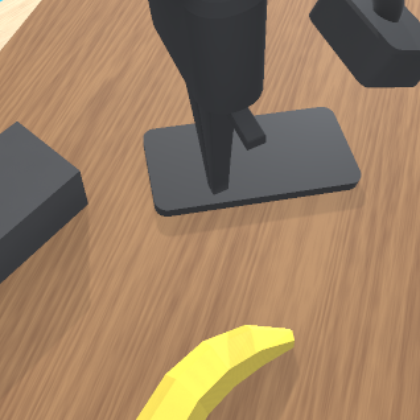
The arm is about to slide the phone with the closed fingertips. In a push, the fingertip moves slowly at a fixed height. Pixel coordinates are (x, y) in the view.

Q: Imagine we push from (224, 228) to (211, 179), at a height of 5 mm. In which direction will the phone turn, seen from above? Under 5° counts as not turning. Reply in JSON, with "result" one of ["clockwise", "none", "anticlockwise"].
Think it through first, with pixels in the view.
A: In the view, it goes mostly up.
The center of mass is at (248, 158).
The push's line passes left of the center of mass.
Pushing up, left of the center of mass, turns it clockwise.
Answer: {"result": "clockwise"}
